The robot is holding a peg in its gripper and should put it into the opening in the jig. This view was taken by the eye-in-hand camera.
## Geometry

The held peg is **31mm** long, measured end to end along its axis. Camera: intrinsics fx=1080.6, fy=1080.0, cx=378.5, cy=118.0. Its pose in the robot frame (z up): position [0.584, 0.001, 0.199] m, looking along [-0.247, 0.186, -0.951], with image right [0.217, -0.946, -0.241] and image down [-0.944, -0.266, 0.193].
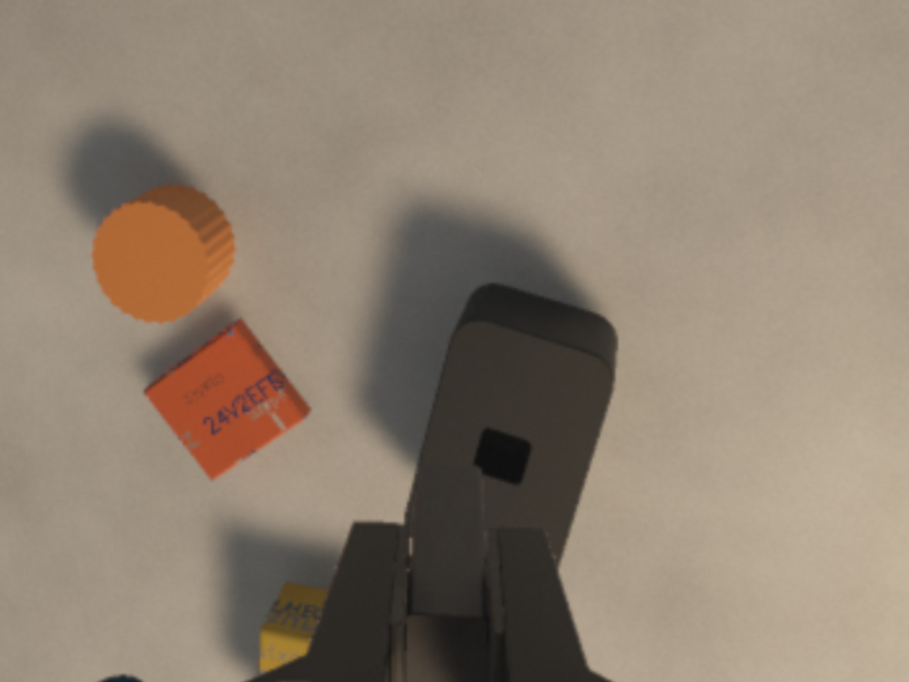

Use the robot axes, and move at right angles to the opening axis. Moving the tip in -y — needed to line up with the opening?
Yes

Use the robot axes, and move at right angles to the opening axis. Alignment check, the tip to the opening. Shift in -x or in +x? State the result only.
-x

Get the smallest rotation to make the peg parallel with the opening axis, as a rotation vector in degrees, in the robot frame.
[-9, -5, 0]

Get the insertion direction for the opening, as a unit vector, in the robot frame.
[0.00, 0.00, -1.00]

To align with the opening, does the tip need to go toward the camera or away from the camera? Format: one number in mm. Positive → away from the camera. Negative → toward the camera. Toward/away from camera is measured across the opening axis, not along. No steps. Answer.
24.0

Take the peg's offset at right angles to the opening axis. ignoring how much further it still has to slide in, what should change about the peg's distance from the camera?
make it farther

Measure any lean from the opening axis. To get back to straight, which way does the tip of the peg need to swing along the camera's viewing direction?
Toward the camera

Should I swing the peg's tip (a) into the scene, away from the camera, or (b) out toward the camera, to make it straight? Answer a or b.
b

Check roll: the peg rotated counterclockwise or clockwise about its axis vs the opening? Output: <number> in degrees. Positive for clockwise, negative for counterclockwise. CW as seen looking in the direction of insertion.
-13

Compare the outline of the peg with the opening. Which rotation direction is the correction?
Clockwise

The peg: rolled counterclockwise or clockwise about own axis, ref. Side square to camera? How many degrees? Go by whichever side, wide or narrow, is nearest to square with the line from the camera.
0°

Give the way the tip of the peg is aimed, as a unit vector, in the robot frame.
[-0.08, 0.16, -0.98]
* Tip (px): (448, 495)
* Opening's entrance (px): (501, 456)
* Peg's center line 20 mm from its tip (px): (447, 586)
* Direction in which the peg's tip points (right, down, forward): [0.07, -0.16, 0.99]
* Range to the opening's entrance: 20.6 cm
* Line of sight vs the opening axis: 29°
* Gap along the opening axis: 56.1 mm
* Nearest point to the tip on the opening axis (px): (445, 665)
